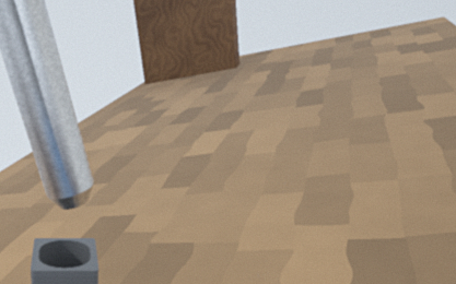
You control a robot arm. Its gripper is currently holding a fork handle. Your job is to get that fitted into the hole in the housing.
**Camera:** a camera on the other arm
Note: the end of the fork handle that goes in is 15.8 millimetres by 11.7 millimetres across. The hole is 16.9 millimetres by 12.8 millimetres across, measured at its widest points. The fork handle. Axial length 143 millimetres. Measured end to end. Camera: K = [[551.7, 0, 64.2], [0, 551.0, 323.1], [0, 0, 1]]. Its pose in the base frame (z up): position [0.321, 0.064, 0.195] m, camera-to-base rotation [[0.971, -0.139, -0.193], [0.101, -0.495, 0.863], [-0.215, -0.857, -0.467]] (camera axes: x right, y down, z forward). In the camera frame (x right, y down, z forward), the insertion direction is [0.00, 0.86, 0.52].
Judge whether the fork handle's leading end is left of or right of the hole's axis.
right
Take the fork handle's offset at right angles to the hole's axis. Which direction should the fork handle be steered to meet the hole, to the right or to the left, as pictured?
It should be steered to the left.
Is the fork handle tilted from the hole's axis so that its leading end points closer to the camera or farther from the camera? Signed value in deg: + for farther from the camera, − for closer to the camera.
0
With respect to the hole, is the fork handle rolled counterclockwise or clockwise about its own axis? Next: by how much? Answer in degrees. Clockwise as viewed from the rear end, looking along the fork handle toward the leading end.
counterclockwise, 5°
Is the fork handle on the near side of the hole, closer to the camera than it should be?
No
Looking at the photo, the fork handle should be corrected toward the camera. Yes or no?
Yes
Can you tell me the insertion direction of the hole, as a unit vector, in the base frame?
[-0.22, 0.02, -0.98]
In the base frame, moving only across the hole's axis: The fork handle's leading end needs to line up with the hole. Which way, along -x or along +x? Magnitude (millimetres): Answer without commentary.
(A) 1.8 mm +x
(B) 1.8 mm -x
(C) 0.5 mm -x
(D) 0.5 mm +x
B
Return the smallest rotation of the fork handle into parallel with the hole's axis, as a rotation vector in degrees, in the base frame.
[-1, 16, 1]
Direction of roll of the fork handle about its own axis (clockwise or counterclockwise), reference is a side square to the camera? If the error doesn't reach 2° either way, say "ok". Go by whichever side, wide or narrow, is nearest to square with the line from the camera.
ok
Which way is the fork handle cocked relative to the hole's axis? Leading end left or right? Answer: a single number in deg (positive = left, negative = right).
-16
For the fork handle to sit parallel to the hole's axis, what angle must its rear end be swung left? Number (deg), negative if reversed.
-16
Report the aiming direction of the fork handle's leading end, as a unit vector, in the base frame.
[0.07, 0.05, -1.00]
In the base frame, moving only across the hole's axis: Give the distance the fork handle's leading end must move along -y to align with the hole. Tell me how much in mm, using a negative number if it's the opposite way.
4.7
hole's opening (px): (64, 253)
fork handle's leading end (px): (74, 201)
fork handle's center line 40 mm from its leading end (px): (21, 23)
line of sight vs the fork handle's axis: 72°
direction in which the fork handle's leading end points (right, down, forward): [0.28, 0.82, 0.49]
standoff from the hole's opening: 11.6 mm
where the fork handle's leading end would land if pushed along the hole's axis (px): (73, 246)
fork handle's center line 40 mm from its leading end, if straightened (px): (75, 14)
